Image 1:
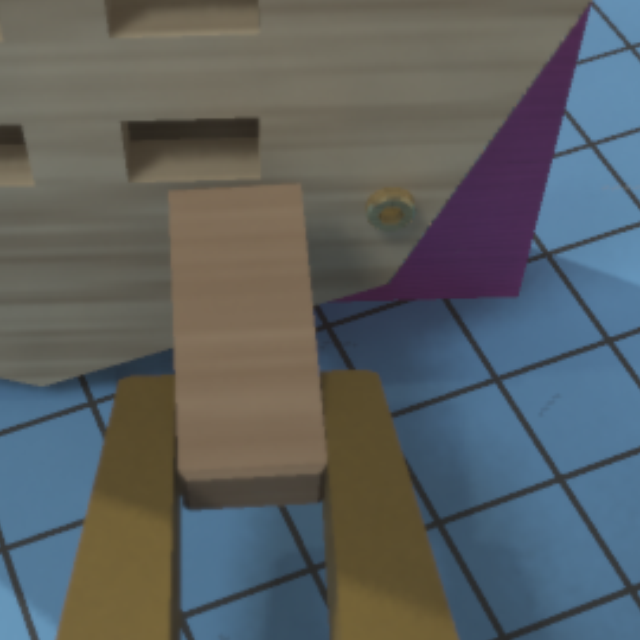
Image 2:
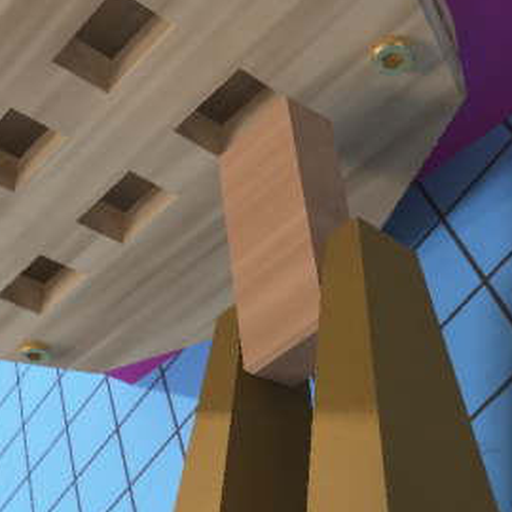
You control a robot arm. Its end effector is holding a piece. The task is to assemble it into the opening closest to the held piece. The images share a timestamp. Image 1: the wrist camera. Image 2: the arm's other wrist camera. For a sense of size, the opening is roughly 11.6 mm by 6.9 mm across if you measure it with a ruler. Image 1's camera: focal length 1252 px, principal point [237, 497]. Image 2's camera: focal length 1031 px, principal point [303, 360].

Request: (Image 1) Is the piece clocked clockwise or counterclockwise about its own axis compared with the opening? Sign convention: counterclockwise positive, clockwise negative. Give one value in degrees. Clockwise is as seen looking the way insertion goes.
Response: 0
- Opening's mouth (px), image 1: [192, 150]
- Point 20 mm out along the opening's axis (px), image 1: [191, 333]
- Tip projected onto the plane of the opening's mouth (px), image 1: [234, 175]
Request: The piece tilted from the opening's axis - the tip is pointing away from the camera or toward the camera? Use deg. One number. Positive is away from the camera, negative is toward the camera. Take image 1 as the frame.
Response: -6
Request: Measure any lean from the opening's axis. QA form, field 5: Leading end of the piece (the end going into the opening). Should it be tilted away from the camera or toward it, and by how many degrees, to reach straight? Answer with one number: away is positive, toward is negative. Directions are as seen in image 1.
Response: 6°
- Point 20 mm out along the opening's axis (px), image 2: [230, 261]
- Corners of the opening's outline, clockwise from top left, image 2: [172, 130], [239, 67], [289, 100], [221, 159]
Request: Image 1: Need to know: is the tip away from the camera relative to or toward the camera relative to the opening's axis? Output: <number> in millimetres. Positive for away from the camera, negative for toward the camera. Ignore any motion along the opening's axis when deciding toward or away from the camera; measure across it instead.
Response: 2.8
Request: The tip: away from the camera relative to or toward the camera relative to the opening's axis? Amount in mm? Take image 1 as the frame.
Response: Away, 2.8 mm
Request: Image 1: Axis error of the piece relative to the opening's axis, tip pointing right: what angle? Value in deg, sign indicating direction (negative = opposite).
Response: -2
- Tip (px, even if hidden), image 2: [273, 135]
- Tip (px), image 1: [235, 206]
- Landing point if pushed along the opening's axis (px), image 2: [272, 110]
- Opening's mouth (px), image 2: [230, 115]
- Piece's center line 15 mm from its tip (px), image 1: [244, 354]
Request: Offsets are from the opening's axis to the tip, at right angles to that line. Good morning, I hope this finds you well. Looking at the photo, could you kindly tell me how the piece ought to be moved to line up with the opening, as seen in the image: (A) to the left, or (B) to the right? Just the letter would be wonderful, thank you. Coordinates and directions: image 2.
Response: A
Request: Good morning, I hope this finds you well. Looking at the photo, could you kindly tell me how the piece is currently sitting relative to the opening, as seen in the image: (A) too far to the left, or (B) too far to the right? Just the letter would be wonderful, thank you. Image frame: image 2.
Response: B
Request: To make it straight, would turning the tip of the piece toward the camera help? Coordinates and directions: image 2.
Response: No
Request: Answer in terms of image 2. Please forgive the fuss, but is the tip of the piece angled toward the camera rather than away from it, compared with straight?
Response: Yes
